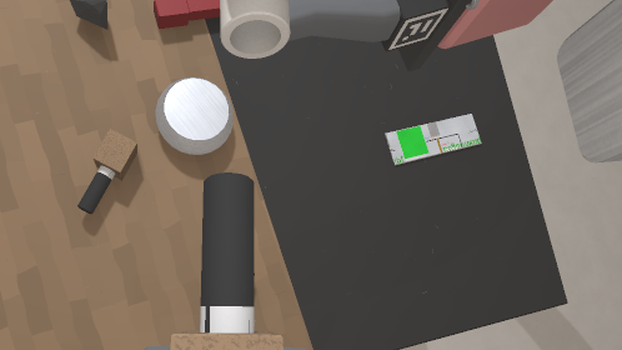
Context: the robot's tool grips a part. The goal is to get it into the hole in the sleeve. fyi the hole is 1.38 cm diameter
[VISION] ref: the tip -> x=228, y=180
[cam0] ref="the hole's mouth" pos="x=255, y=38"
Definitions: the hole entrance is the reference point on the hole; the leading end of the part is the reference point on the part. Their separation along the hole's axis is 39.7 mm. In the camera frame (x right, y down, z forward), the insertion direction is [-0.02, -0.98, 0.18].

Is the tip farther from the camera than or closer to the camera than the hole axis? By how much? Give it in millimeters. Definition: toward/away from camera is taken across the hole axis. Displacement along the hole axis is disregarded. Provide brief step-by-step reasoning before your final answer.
Tip at x=228, y=180, hole at x=255, y=38
Gap along the axis ≈ 39.7 mm
Pushed straight in, it lands at x=226, y=41
Its miss has a component of 2.2 px farther from the camera
Scale that way ≈ 2.43 px/mm
Offset = 2.2 / 2.43 = 0.9 mm
=> farther, 0.9 mm
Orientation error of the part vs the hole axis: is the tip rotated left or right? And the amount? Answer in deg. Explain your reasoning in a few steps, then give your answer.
Tip at x=228, y=180
30 mm back along its center line: x=227, y=298
If it were straight, that would be at x=231, y=298
The difference has a component of 3.8 px left
At about 4.1 px/mm, that's 3.8 / 4.1 = 0.9 mm
Its tail end leans asin(0.9 / 30) = 2° that way, so its tip points right
=> right, 2 degrees
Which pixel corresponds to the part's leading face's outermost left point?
x=206, y=180
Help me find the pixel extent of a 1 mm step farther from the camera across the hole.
2.5
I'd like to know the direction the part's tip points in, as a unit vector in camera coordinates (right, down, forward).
[0.01, -0.98, 0.18]
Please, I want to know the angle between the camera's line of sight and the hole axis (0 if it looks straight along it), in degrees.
53 degrees
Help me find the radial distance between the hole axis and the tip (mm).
8.0 mm
